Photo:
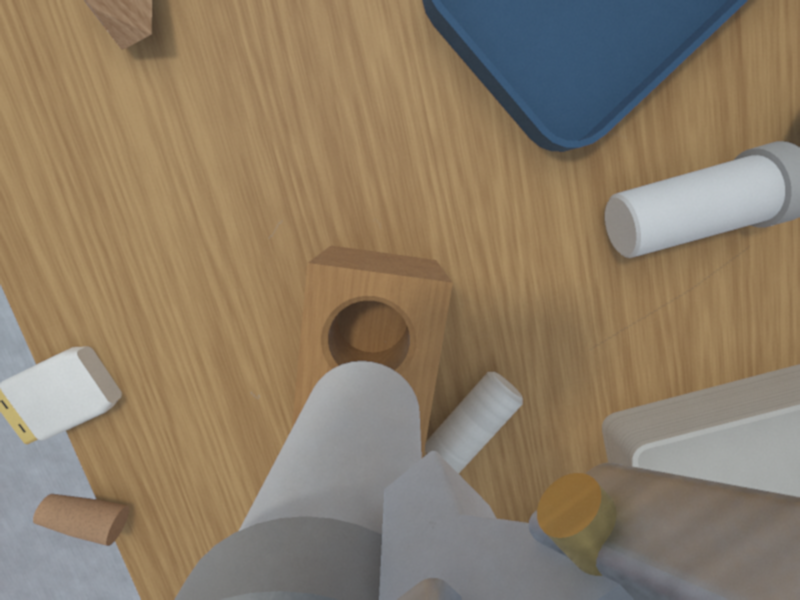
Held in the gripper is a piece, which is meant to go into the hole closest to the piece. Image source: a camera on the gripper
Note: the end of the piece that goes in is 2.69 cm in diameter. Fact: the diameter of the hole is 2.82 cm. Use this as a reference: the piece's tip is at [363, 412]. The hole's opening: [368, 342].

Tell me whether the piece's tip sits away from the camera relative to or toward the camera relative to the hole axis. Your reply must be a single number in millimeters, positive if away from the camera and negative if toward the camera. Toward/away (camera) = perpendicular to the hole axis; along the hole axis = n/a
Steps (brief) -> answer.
Tip at [363, 412], hole at [368, 342]
Gap along the axis ≈ 43.6 mm
Pushed straight in, it lands at [371, 351]
Its miss has a component of 8.6 px away from the camera
Scale that way ≈ 2.8 px/mm
Offset = 8.6 / 2.8 = 3.1 mm
So: 3.1

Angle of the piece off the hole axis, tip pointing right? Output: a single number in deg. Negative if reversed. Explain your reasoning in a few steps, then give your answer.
Tip at [363, 412]
30 mm back along its center line: [346, 492]
If it were straight, that would be at [353, 494]
The difference has a component of 7.2 px left
At about 5.72 px/mm, that's 7.2 / 5.72 = 1.3 mm
Its back end leans asin(1.3 / 30) = 2° that way, so its tip points right
So: 2
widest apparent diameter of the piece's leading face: 100 px
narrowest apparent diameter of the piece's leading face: 91 px
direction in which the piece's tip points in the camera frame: [0.02, -0.21, 0.98]
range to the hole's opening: 14.8 cm
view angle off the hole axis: 19°
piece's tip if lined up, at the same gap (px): [359, 400]
